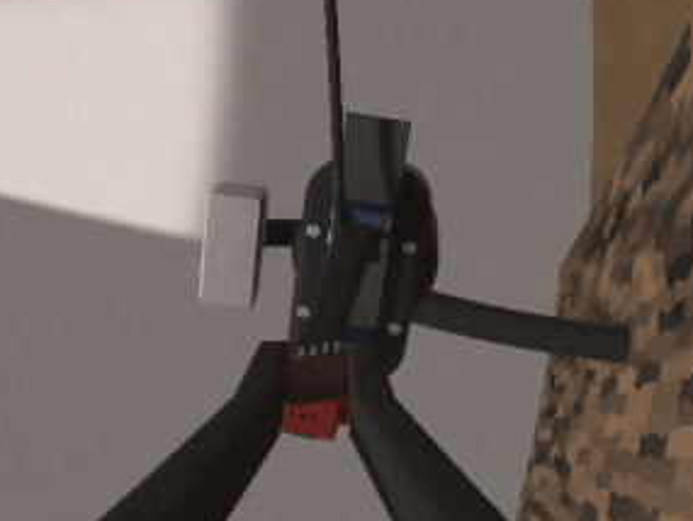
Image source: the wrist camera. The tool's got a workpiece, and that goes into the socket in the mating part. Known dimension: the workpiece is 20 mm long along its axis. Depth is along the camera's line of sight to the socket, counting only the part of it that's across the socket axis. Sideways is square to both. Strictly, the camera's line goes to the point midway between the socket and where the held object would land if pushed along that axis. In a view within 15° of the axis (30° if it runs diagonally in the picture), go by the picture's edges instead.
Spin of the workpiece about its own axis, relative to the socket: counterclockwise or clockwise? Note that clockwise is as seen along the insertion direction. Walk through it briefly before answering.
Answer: Across its tip, its midline runs from [300, 348] to [338, 342]
Matched to the socket, that would run from [299, 343] to [339, 348]
So it's rolled about 19° counterclockwise
Answer: Counterclockwise
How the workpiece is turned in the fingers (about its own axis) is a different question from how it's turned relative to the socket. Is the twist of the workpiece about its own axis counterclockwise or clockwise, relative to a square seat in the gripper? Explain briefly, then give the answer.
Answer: Across its tip, its midline runs from [300, 348] to [338, 342]
Square in the fingers, that would run from [299, 345] to [339, 345]
So it's rolled about 12° counterclockwise
Answer: Counterclockwise
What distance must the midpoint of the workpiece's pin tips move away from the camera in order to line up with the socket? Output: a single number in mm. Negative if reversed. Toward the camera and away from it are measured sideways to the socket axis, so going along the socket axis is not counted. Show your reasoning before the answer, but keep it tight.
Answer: Tip at [319, 345], socket at [297, 415]
Gap along the axis ≈ 2.1 mm
Pushed straight in, it lands at [321, 341]
Its miss has a component of 77.2 px closer to the camera
Scale that way ≈ 3.72 px/mm
Offset = 77.2 / 3.72 = 20.8 mm
Answer: 20.8
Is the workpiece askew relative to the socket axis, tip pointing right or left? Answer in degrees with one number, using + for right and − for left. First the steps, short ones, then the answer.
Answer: Tip at [319, 345]
10 mm back along its center line: [318, 369]
If it were straight, that would be at [309, 367]
The difference has a component of 8.5 px right
At about 5.08 px/mm, that's 8.5 / 5.08 = 1.7 mm
Its back end leans asin(1.7 / 10) = 10° that way, so its tip points left
Answer: -10
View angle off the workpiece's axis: 28°
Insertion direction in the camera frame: [0.19, -0.16, 0.97]
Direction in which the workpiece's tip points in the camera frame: [0.02, -0.19, 0.98]
